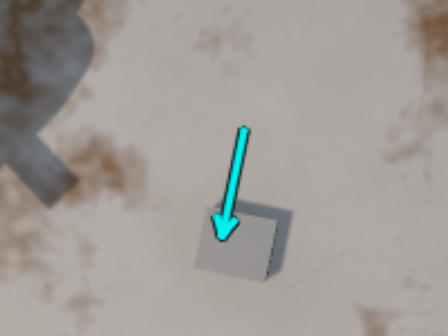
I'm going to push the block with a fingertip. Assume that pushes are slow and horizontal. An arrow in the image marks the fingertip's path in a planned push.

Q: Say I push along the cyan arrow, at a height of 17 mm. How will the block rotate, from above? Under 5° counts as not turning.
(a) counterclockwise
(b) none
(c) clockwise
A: a
